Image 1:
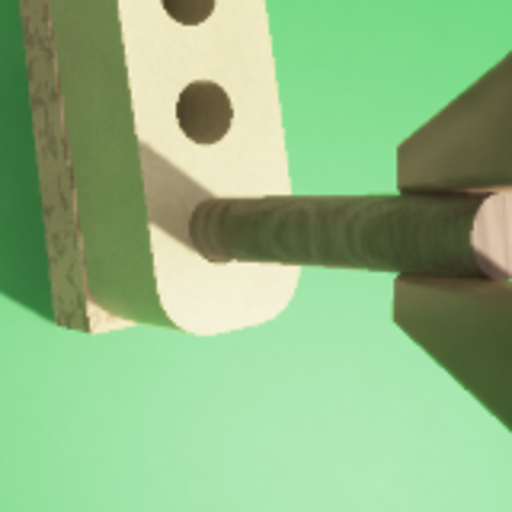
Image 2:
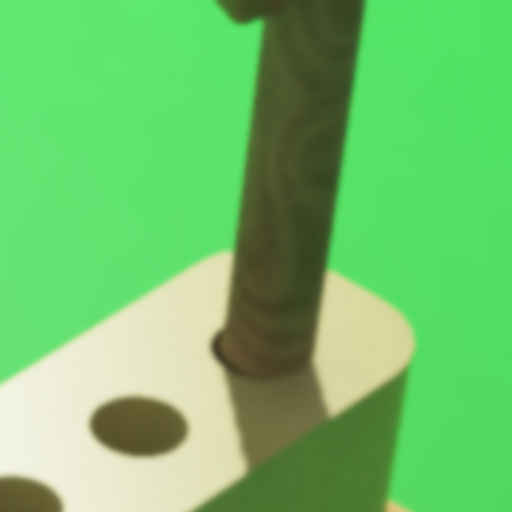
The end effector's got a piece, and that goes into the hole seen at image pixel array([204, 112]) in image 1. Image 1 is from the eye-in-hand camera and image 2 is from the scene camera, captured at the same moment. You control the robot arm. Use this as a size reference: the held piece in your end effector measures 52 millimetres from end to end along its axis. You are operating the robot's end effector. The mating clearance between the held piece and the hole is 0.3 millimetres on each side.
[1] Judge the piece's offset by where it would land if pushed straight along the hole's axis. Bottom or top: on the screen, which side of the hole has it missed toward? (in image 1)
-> bottom
